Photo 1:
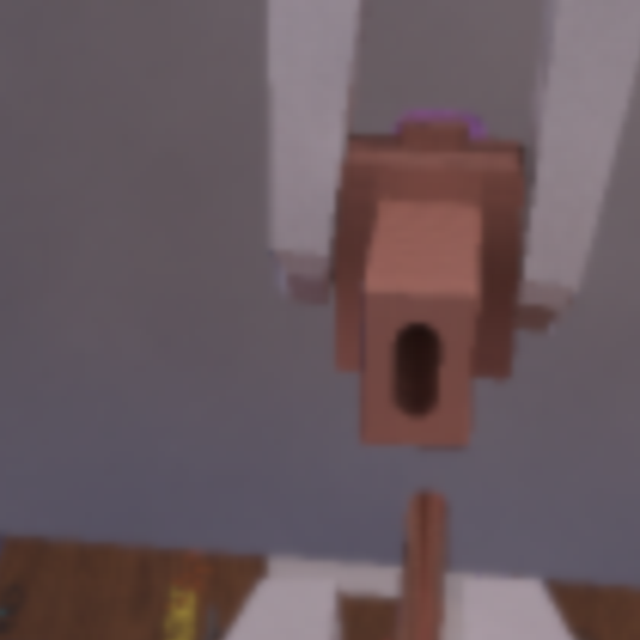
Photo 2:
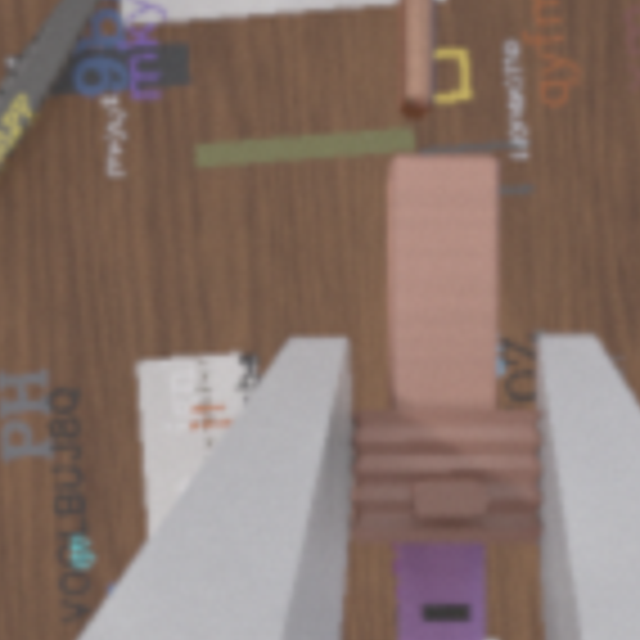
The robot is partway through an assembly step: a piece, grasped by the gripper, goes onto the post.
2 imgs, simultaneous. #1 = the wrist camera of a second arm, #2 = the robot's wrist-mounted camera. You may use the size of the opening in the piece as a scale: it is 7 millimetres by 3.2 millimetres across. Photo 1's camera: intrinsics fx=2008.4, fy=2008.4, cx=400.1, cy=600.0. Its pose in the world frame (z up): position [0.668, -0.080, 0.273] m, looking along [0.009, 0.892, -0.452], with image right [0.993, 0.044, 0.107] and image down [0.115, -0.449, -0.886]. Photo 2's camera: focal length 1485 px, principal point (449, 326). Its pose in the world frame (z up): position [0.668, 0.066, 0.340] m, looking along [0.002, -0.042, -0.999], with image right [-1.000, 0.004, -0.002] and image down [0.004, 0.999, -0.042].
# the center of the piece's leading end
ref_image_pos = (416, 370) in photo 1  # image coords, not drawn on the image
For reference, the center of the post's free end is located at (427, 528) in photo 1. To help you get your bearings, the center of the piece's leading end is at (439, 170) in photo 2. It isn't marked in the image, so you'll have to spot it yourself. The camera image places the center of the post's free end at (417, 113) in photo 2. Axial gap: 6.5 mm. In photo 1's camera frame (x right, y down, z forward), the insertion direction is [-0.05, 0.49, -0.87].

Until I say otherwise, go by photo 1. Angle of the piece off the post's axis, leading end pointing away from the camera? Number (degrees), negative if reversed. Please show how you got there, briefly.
Leading end at (416, 370)
50 mm back along its center line: (439, 154)
If it were straight, that would be at (439, 154)
The difference has a component of 0.0 px nearer to the camera
At about 10.88 px/mm, that's 0.0 / 10.88 = 0.0 mm
Its back end leans asin(0.0 / 50) = 0° that way
Final answer: 0
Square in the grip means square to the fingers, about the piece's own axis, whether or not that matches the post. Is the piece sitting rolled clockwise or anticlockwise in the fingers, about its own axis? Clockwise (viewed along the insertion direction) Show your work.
Across its leading end, its midline runs from (359, 368) to (473, 373)
Square in the fingers, that would run from (360, 363) to (473, 377)
So it's rolled about 5° clockwise
Final answer: clockwise
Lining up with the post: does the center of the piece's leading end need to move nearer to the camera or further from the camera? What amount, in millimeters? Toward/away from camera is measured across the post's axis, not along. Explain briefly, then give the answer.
Photo 1: leading end at (416, 370), post at (427, 528)
Photo 2: leading end at (439, 170), post at (417, 113)
Let g be the gap along the axis, d the offset away from photo 1's camera, and s the offset to the right in photo 1
s ≈ -1.7 mm
In photo 1 it looks 10.7 mm out along the axis: 0.46 g - 0.89 d - 0.01 s = 10.7
In photo 2 it looks 4.4 mm out along the axis: 0.97 g + 0.23 d = 4.4
Solving: g = 6.6 mm, d = -8.6 mm
Final answer: further, 8.6 mm
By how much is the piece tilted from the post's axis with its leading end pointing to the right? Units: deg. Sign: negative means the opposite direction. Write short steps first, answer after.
Leading end at (416, 370)
50 mm back along its center line: (439, 154)
If it were straight, that would be at (439, 154)
The difference has a component of 0.0 px to the right
At about 11.1 px/mm, that's 0.0 / 11.1 = 0.0 mm
Its back end leans asin(0.0 / 50) = 0° that way
Final answer: 0
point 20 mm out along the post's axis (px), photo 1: (437, 408)
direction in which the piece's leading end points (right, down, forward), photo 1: [-0.05, 0.49, -0.87]
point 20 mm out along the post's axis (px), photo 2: (417, 351)
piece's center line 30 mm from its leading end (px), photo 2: (441, 560)
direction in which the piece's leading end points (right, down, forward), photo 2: [0.00, -1.00, 0.09]
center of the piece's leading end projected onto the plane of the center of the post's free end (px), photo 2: (439, 87)
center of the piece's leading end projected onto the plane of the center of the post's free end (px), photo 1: (412, 409)
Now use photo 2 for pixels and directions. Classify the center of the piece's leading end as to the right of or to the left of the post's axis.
right
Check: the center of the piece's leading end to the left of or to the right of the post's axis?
right
